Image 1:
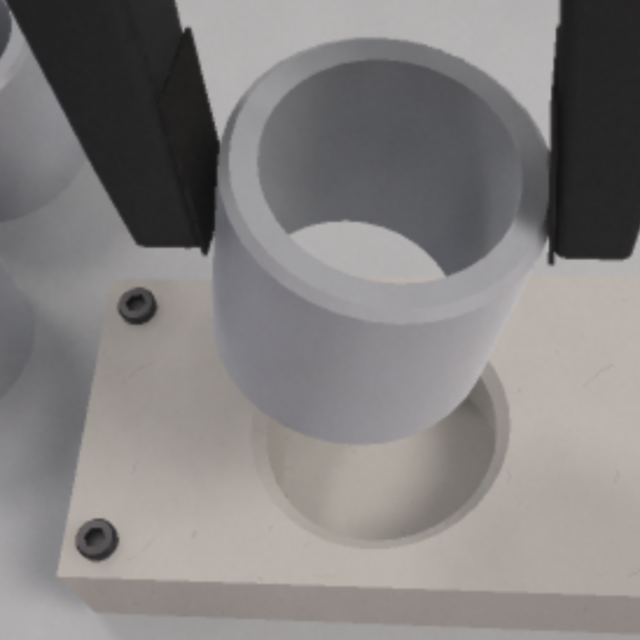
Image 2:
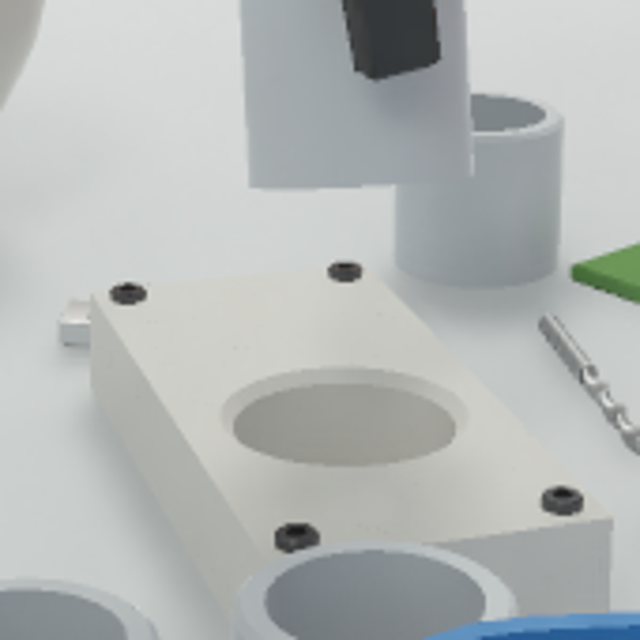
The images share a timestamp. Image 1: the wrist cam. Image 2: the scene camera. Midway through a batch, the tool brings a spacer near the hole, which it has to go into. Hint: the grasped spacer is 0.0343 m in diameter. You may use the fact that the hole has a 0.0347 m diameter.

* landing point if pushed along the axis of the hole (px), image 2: (357, 409)
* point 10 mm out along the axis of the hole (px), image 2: (346, 354)

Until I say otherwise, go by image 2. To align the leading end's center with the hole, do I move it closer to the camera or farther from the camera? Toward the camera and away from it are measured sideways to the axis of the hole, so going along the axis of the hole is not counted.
closer

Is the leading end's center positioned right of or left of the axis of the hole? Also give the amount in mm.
2.0 mm right

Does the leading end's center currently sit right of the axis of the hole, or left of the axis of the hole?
right
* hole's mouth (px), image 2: (345, 414)
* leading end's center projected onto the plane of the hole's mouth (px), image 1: (386, 440)
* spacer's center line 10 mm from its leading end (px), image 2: (358, 114)

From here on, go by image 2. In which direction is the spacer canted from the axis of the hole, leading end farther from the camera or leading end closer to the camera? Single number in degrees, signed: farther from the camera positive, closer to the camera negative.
-15
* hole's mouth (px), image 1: (378, 425)
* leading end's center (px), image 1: (351, 314)
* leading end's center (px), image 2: (361, 180)
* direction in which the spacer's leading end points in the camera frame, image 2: [0.05, 1.00, 0.00]
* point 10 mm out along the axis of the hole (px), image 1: (370, 395)

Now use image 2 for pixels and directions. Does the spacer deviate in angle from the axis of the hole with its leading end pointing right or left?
right

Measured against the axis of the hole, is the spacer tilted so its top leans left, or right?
left
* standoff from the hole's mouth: 37.4 mm
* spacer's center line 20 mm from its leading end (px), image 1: (374, 226)
